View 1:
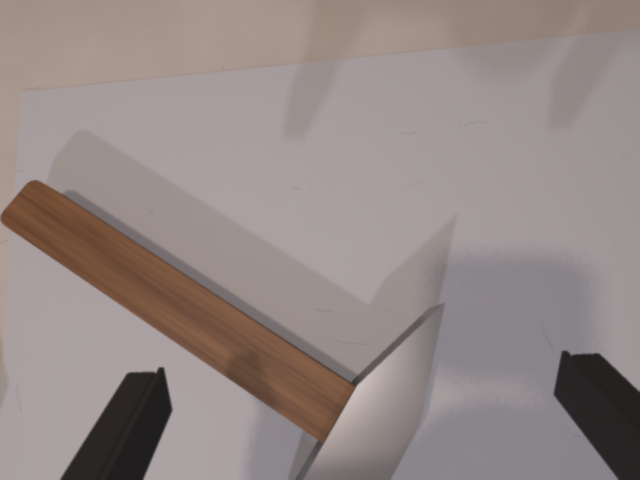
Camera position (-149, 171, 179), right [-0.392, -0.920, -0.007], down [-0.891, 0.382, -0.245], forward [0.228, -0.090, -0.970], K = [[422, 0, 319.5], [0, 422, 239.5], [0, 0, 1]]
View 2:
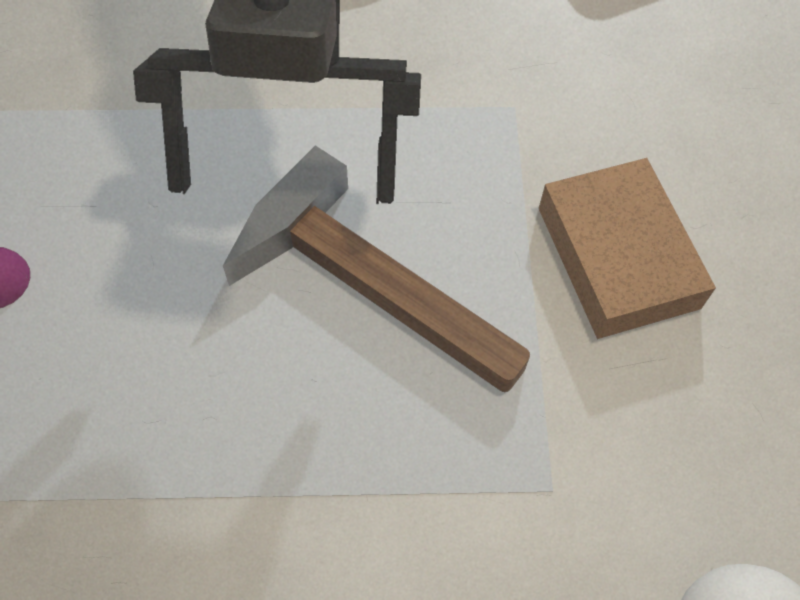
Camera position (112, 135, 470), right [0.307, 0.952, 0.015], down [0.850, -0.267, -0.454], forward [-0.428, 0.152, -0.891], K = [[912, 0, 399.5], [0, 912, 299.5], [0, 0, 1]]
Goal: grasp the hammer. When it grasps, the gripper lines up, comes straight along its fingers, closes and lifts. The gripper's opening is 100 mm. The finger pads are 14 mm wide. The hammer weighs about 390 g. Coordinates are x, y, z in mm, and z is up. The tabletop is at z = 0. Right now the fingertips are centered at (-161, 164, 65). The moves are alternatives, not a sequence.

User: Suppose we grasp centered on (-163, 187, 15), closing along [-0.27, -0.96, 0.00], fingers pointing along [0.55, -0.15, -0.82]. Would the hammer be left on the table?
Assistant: Yes.

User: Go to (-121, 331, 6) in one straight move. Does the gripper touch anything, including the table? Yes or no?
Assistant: Yes
